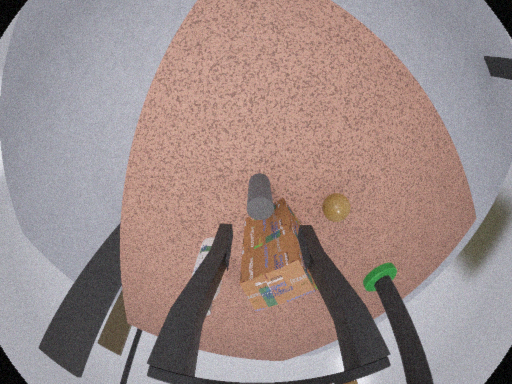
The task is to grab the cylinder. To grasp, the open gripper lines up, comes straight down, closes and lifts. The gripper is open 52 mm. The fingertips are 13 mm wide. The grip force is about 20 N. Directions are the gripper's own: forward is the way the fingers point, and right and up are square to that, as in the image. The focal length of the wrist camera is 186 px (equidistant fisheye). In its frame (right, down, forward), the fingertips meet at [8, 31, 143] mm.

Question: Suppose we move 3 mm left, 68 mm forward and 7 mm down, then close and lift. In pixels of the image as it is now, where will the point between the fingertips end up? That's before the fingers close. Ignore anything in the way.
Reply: [259, 196]

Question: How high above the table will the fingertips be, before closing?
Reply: 36 mm

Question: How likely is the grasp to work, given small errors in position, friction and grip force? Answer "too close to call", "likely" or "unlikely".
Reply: likely

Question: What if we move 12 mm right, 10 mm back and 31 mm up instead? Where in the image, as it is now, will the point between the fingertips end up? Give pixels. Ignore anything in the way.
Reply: [288, 204]

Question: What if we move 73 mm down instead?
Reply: [261, 283]

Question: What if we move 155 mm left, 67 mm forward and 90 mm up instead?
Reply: [125, 116]

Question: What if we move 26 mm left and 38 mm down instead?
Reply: [234, 261]
